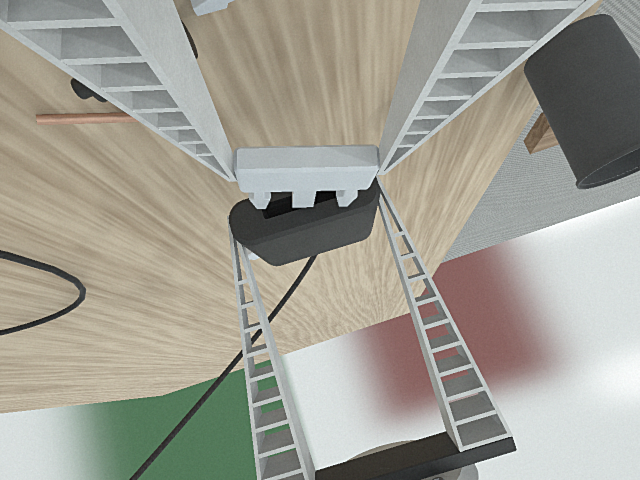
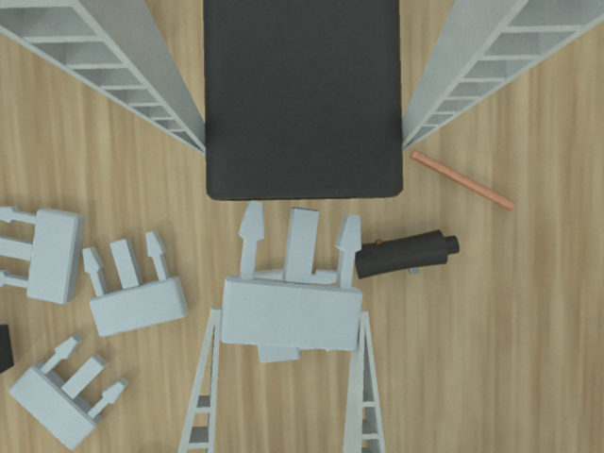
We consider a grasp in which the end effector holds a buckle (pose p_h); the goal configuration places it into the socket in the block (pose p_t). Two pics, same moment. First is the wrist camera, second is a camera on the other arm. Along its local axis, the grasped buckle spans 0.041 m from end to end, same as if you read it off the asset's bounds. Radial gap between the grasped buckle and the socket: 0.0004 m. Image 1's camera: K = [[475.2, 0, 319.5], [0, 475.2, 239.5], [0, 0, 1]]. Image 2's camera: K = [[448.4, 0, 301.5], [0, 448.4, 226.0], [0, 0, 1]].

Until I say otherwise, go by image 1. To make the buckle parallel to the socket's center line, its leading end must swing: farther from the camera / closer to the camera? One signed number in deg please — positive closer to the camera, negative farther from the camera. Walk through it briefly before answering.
Leading end at [302, 201]
30 mm back along its center line: [306, 171]
If it were straight, that would be at [292, 176]
The difference has a component of 0.4 px farther from the camera
At about 3.19 px/mm, that's 0.4 / 3.19 = 0.1 mm
Its back end leans asin(0.1 / 30) = 0° that way
=> 0
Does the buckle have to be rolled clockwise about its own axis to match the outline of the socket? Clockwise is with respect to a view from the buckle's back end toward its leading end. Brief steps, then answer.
Across its leading end, its midline runs from [255, 202] to [348, 199]
Matched to the socket, that would run from [257, 213] to [346, 189]
So it's rolled about 14° clockwise
=> no
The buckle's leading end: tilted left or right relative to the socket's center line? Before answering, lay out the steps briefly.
Leading end at [302, 201]
30 mm back along its center line: [306, 171]
If it were straight, that would be at [292, 176]
The difference has a component of 14.4 px right
At about 3.33 px/mm, that's 14.4 / 3.33 = 4.3 mm
Its back end leans asin(4.3 / 30) = 8° that way, so its leading end points left
=> left
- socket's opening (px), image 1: [311, 197]
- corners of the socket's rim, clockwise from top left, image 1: [260, 205], [358, 174], [363, 189], [264, 219]
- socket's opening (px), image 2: [293, 198]
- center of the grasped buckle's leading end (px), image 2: [305, 208]
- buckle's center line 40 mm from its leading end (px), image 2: [288, 342]
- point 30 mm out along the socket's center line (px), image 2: [294, 298]
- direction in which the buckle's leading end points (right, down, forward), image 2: [0.13, -0.99, 0.00]
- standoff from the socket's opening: 3.1 mm
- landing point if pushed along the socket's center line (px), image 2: [304, 198]
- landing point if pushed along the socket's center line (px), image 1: [303, 203]
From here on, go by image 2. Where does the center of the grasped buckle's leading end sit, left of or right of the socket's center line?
right
